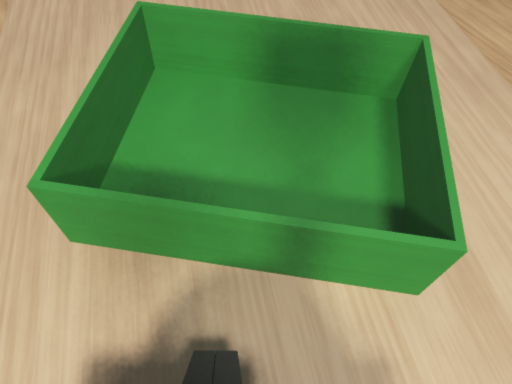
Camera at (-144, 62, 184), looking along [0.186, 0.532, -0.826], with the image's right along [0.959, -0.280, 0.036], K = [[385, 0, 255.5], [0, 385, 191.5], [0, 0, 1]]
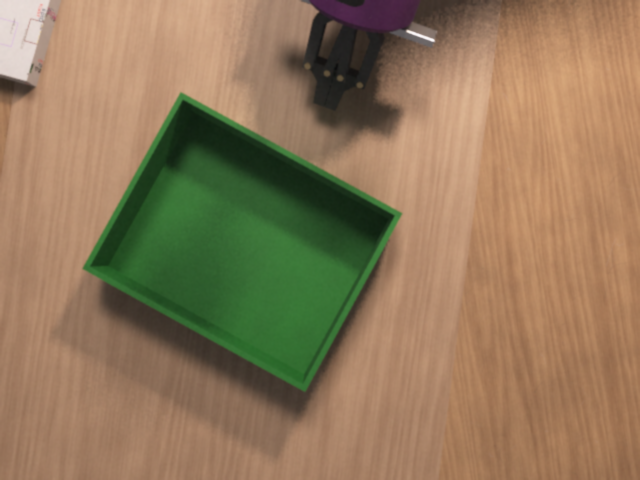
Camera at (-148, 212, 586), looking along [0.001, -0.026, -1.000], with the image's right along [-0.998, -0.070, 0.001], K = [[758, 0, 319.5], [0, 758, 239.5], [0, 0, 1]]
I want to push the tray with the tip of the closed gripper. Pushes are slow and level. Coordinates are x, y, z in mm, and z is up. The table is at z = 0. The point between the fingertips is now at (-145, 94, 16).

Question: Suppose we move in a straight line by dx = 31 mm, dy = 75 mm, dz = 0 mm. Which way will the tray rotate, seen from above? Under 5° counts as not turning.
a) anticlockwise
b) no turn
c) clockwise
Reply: b

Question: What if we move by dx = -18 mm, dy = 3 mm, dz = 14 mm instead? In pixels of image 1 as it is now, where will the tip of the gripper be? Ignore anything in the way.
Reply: (163, 361)

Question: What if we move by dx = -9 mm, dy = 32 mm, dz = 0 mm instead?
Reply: (178, 293)
